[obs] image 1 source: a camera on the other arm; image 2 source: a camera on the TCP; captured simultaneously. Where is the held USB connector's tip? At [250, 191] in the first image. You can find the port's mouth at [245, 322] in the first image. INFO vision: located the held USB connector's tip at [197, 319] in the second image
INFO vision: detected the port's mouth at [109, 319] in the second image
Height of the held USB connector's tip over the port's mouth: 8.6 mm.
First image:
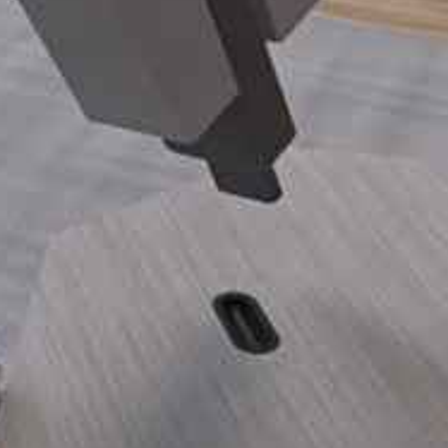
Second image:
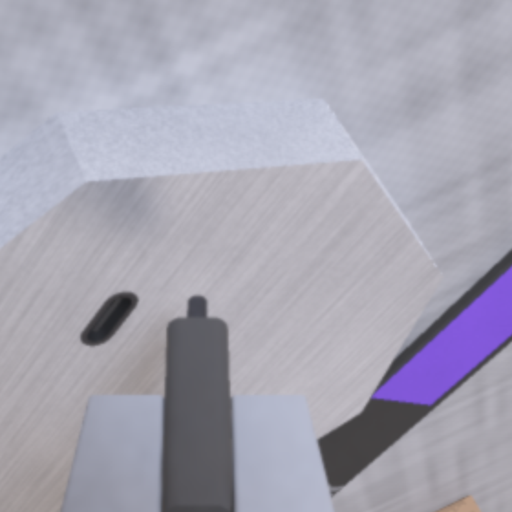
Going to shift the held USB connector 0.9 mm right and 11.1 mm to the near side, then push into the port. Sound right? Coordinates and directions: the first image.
No. Swing the held USB connector's tail end 20° right and 12° to the far side, pivoting on its tip. Twist it 34° clockwise, as seen from its tail end. Then make that move, and slide it straight in.
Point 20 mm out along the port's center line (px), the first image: [263, 147]
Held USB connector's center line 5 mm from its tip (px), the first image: [236, 156]
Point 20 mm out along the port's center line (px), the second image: [159, 444]
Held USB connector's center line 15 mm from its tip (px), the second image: [197, 408]
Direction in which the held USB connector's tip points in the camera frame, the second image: [0.00, -0.74, 0.67]
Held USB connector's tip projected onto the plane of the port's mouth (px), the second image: [173, 268]
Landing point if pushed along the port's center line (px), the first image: [243, 260]
